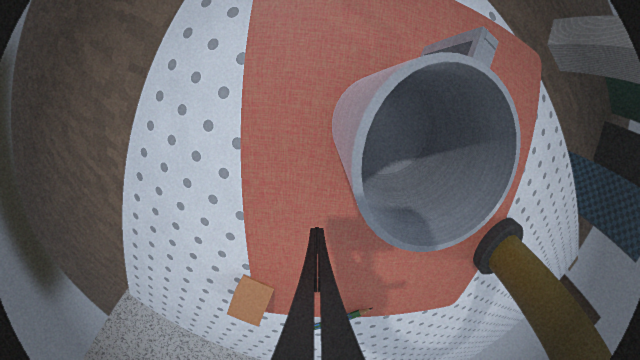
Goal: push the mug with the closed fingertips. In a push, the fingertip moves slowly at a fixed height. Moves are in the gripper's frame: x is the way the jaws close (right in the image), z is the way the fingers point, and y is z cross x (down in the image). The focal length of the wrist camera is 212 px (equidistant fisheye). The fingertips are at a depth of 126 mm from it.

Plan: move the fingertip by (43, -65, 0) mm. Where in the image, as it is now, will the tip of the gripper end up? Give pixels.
(400, 126)

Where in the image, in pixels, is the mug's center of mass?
(408, 128)

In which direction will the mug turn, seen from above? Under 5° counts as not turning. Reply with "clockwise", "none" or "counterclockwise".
clockwise
